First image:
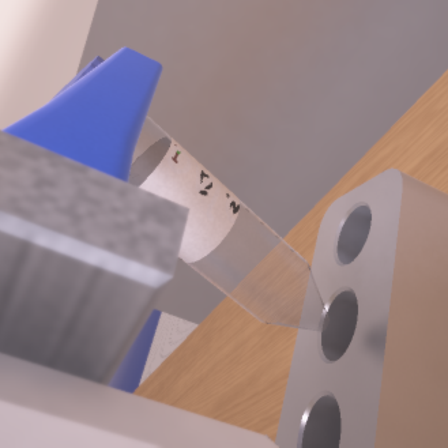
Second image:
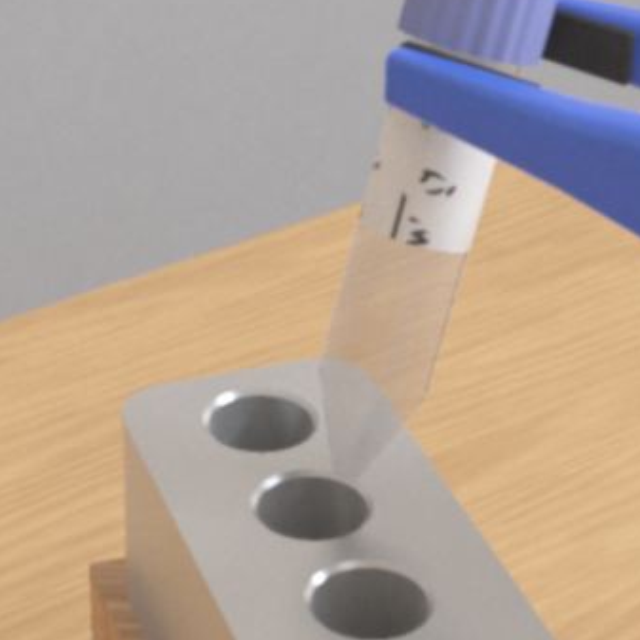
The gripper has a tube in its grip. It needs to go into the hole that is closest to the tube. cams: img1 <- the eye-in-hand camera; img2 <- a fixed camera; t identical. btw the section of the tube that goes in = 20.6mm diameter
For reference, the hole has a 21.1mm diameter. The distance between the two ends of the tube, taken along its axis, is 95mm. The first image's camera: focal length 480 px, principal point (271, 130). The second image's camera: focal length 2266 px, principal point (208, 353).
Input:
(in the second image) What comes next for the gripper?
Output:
Swing the tube's rear end 13° left and 17° closer to the camera, pivoting on its leading end. Move the tube 6.2 mm left and 0.7 mm farther from the camera. Then guide it straight in.
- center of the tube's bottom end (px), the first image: (322, 323)
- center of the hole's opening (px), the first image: (336, 323)
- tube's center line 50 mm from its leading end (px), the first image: (201, 220)
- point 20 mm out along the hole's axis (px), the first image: (279, 301)
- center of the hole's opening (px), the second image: (312, 504)
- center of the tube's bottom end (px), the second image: (346, 473)
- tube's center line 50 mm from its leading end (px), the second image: (418, 218)
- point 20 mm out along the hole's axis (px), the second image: (314, 415)
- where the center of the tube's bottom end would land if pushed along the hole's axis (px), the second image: (345, 507)
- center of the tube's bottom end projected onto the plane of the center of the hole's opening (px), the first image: (344, 331)
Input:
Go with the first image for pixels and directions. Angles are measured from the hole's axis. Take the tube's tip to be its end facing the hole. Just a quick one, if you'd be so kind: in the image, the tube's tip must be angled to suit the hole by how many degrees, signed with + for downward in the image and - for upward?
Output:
-15°
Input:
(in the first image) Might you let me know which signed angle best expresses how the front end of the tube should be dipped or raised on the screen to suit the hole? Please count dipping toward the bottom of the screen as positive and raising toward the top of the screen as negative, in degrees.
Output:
-15°
